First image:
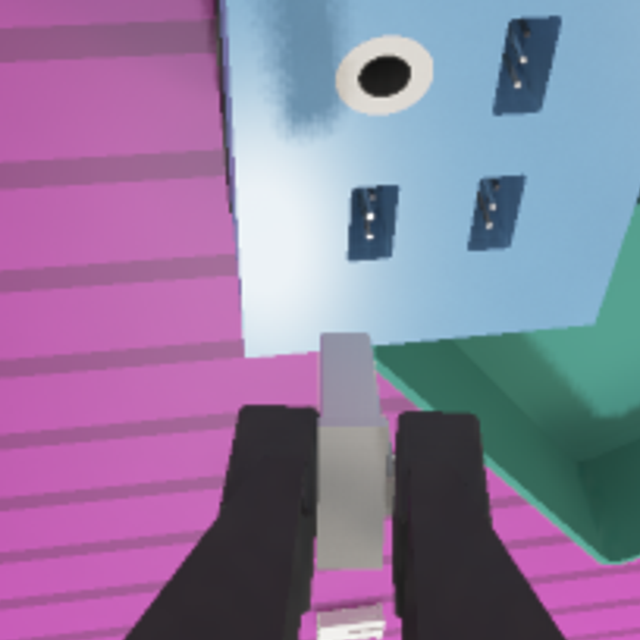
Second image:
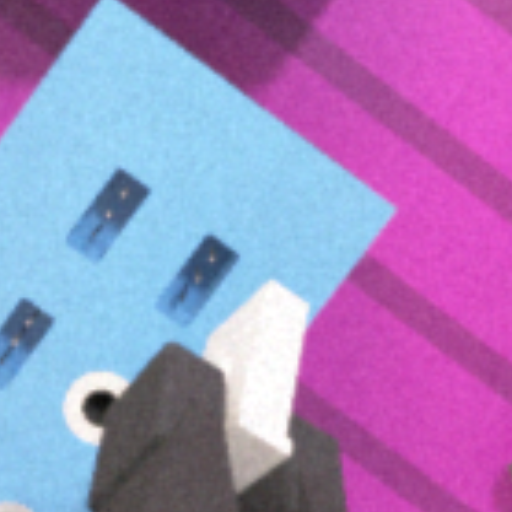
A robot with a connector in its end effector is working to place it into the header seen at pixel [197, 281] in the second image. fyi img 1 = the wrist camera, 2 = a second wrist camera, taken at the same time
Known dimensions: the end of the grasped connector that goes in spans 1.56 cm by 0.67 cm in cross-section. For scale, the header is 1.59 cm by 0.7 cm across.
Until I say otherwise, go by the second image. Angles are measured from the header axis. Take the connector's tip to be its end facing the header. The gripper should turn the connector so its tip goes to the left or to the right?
So the tip goes to the left.
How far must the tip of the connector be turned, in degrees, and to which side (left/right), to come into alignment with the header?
12 degrees, left
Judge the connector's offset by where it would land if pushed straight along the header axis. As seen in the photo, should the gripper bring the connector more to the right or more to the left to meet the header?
It should bring it more to the left.
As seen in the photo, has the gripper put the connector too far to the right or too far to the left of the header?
It has put it too far to the right.
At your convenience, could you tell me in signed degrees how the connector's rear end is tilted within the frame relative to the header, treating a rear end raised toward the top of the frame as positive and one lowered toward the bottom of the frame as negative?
-28°
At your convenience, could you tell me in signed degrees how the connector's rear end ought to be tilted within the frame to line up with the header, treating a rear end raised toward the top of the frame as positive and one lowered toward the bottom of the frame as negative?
+28°
